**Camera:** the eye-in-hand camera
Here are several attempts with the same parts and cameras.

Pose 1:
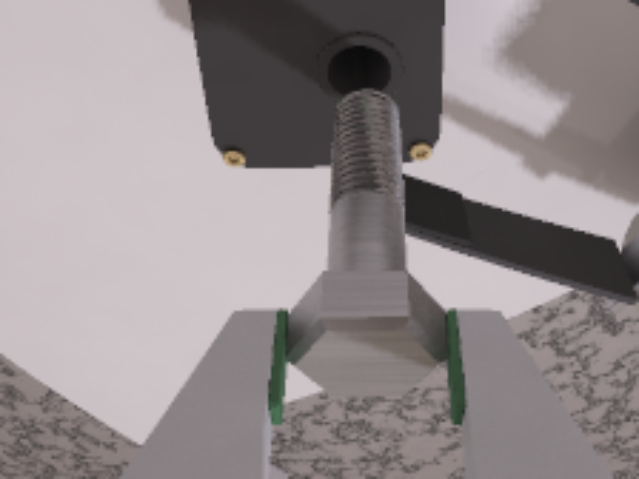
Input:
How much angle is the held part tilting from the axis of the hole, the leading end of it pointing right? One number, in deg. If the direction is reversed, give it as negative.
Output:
2
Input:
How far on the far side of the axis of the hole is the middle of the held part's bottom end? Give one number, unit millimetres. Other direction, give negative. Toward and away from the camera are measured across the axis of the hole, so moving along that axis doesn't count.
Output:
4.7
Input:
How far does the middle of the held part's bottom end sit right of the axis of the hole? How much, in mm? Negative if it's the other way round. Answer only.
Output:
1.4
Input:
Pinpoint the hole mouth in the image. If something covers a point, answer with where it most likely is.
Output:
[359, 72]
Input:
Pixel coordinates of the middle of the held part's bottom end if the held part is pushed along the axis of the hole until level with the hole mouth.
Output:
[365, 87]

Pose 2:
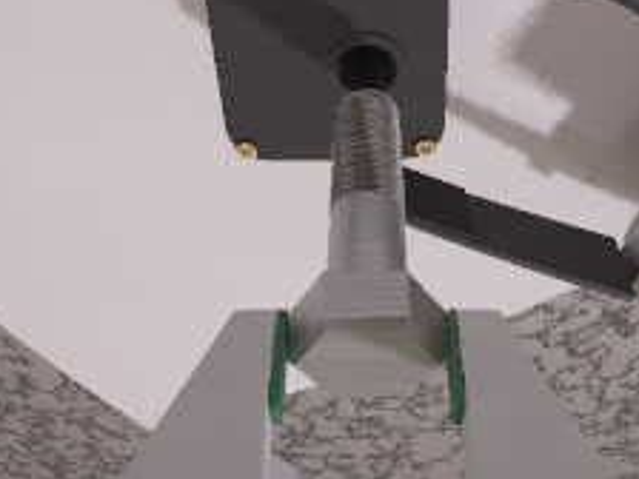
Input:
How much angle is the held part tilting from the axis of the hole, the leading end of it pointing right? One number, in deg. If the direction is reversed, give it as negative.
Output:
0
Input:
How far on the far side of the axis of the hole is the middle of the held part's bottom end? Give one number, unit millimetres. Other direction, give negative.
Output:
0.0
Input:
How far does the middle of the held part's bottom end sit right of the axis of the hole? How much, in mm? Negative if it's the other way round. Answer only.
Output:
0.0
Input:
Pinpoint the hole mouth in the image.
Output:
[366, 70]
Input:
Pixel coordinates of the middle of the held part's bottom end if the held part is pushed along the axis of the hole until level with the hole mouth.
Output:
[366, 70]

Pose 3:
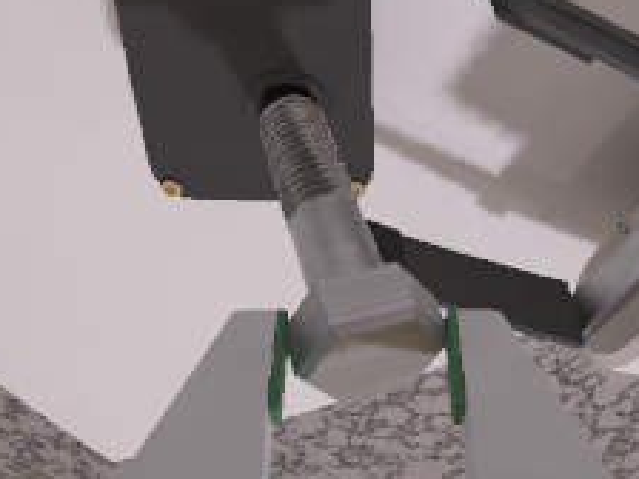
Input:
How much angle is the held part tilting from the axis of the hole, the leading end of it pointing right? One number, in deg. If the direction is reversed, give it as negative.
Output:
-16
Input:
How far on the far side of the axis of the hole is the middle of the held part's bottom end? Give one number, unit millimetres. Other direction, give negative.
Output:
-3.4
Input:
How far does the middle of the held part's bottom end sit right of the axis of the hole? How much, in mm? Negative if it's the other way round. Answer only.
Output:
1.1
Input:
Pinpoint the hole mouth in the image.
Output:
[287, 109]
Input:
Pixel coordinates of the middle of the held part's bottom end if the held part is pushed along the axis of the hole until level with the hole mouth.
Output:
[293, 99]

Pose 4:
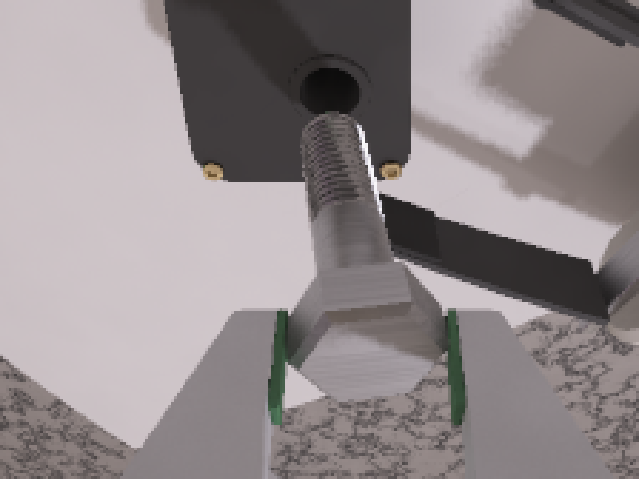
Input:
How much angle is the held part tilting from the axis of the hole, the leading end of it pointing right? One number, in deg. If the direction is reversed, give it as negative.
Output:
-7
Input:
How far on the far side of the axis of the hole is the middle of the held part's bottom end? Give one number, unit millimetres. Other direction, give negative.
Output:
2.8
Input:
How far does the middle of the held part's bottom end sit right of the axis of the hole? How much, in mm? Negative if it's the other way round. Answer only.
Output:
1.3
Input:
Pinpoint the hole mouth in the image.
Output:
[329, 93]
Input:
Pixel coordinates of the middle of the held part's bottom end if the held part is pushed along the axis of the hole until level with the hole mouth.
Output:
[334, 102]

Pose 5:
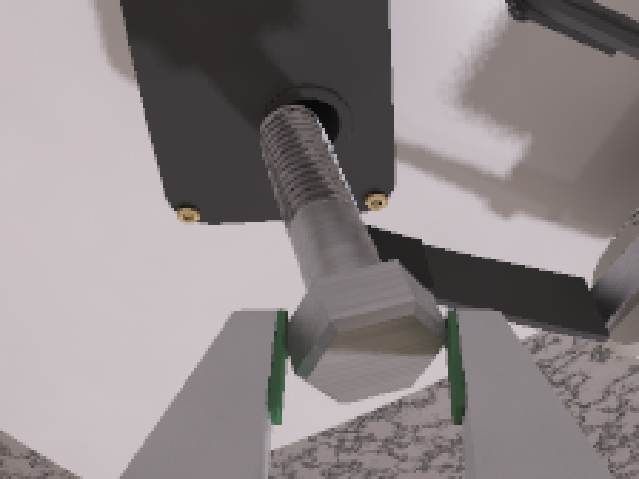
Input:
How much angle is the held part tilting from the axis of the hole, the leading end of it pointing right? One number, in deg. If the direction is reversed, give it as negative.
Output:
-12
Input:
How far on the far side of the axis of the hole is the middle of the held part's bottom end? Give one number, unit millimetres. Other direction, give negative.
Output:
-0.7
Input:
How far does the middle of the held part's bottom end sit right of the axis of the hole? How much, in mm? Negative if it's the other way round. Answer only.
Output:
-4.7
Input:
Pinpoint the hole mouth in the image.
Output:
[308, 125]
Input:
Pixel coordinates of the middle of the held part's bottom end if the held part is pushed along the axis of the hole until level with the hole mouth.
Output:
[289, 123]

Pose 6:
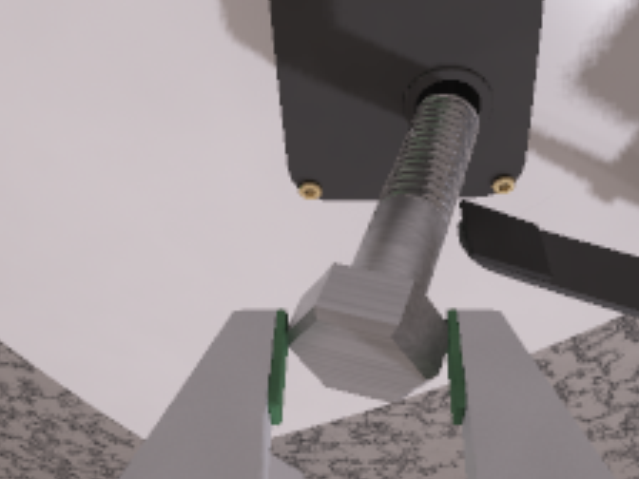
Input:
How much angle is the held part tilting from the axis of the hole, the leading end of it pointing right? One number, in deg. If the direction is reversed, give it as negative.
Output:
17
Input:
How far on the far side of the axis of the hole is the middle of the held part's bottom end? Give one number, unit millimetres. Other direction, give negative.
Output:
1.7
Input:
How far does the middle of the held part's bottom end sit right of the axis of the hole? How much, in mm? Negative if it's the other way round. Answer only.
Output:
-0.3
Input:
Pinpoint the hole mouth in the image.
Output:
[448, 106]
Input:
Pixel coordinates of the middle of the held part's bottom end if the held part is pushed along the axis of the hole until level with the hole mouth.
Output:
[447, 112]

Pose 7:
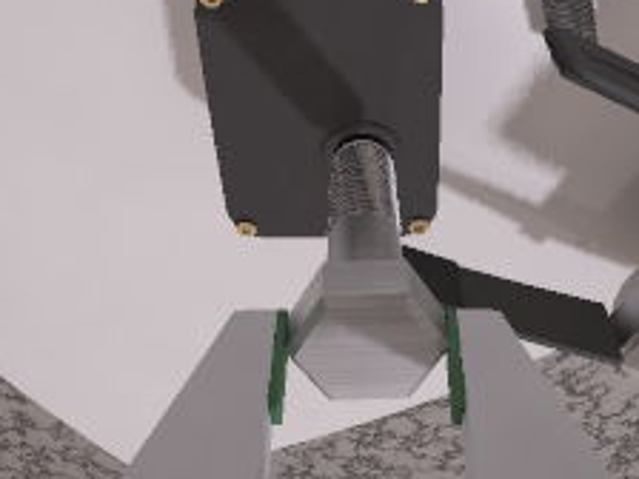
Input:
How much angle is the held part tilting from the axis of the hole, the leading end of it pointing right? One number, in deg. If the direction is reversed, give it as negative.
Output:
-1
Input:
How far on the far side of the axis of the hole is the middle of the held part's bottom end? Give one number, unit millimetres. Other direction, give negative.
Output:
-7.7
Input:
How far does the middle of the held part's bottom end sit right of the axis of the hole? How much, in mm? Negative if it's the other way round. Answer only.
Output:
0.1
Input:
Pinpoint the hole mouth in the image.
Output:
[362, 157]
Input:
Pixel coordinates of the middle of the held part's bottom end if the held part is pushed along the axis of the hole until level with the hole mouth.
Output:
[362, 134]

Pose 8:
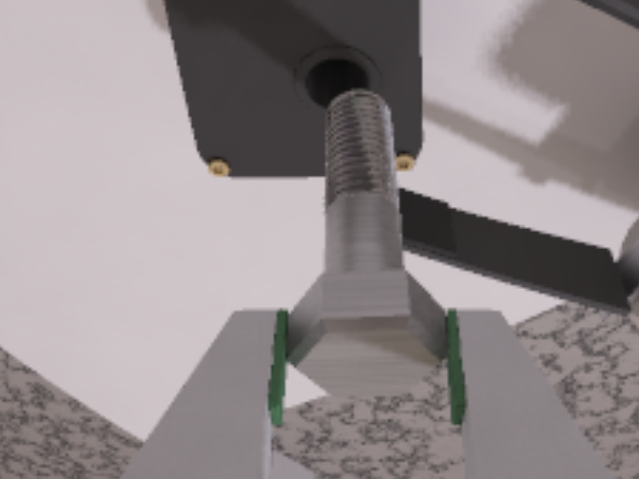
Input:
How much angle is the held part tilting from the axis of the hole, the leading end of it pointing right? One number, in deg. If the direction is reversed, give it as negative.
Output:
-2
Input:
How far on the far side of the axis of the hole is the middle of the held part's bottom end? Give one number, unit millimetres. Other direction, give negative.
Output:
1.9
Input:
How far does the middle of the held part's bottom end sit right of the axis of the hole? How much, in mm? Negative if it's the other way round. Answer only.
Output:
5.5
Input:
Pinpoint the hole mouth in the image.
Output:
[337, 84]
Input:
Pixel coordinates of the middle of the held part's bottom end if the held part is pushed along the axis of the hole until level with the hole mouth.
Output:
[358, 91]
